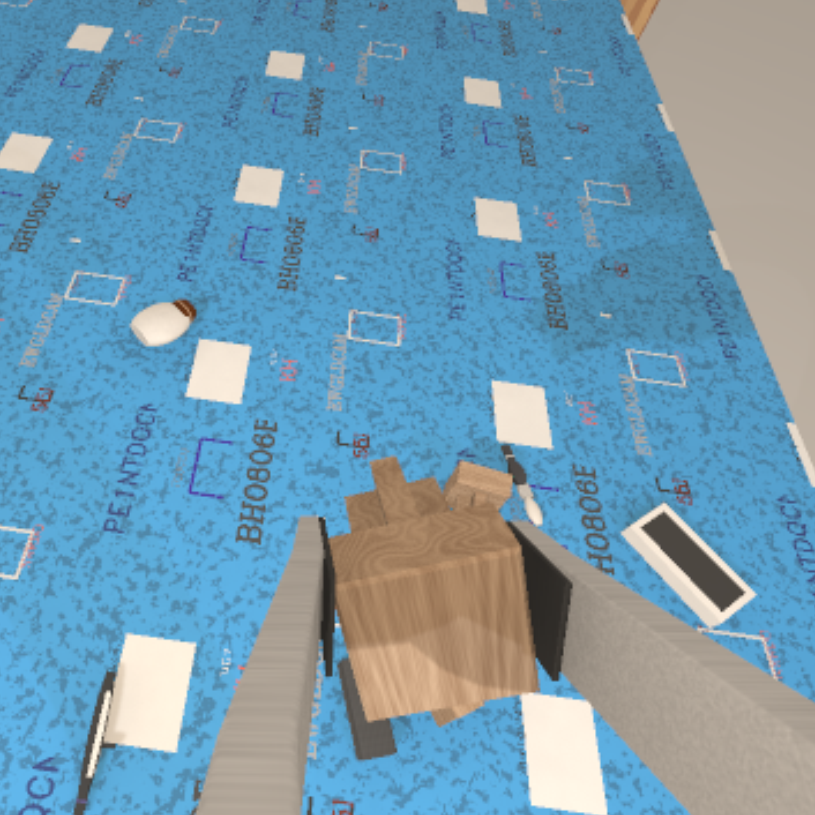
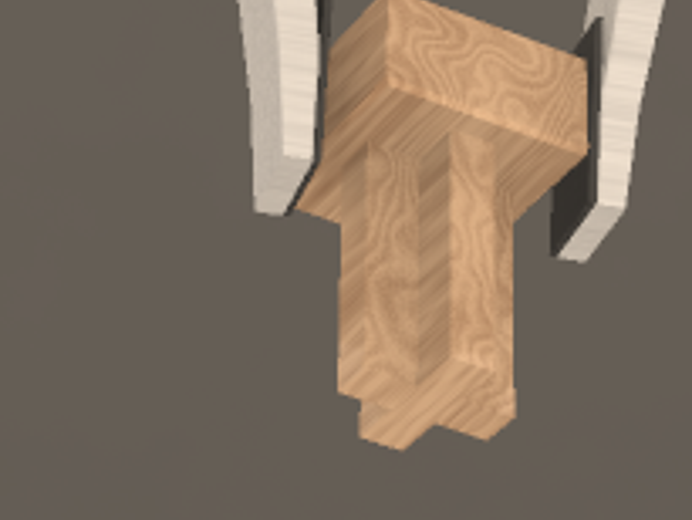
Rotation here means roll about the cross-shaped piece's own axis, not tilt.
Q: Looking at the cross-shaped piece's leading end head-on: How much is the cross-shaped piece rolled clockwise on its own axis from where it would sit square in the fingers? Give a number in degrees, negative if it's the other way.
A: 16
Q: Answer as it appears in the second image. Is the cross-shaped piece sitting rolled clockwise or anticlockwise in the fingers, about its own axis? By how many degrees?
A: 16 deg clockwise
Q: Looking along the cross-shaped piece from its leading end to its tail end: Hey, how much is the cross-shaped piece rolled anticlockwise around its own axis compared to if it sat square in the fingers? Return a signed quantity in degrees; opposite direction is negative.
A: -16
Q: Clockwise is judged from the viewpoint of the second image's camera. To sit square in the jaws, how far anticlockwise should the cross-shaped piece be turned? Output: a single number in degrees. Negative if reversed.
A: 16
